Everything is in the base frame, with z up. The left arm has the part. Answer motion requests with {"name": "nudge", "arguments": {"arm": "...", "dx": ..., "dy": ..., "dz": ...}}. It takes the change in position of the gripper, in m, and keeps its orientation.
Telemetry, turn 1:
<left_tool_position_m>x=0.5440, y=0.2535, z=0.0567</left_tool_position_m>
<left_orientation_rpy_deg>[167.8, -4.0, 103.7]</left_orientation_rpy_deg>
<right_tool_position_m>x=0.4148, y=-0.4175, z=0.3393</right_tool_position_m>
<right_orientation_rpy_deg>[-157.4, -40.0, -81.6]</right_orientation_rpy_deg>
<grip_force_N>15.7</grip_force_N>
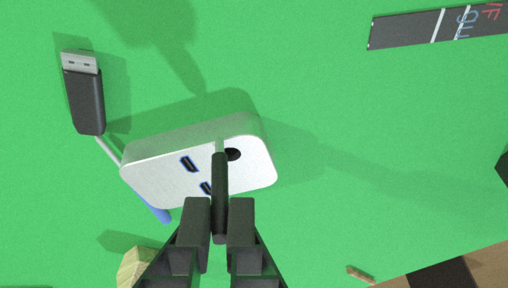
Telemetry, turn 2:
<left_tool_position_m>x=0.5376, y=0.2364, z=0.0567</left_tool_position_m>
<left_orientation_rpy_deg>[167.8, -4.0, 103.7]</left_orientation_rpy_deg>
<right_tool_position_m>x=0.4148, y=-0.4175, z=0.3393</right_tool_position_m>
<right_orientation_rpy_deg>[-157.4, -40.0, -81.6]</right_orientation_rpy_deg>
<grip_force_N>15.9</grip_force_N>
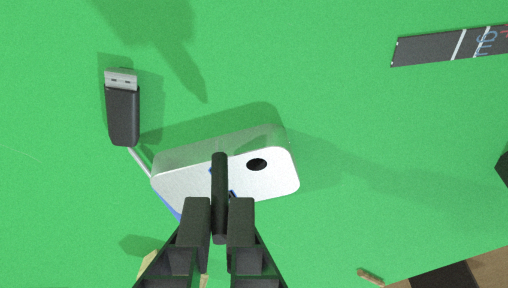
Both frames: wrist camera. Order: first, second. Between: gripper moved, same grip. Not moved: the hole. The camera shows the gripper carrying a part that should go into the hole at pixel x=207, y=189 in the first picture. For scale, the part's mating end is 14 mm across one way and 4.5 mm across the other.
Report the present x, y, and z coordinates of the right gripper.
x=0.4148, y=-0.4175, z=0.3393
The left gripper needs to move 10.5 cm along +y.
{"name": "nudge", "arguments": {"arm": "left", "dx": 0.0000, "dy": 0.1050, "dz": 0.0000}}
